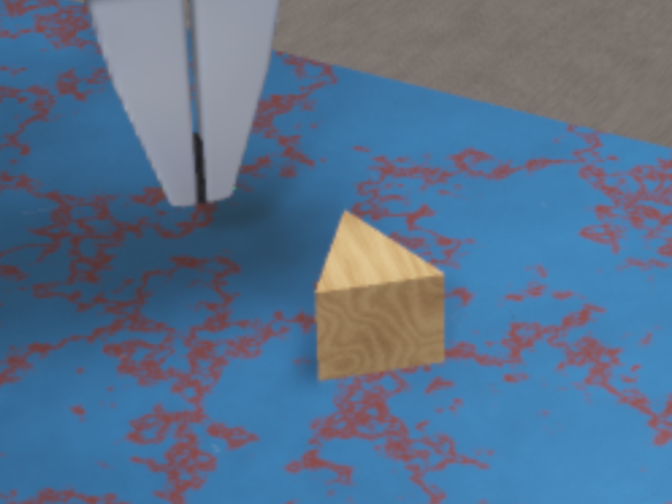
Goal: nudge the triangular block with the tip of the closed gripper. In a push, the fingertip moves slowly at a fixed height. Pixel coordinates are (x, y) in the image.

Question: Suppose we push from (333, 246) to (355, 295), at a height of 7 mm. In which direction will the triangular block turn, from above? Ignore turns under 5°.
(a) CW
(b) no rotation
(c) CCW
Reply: b
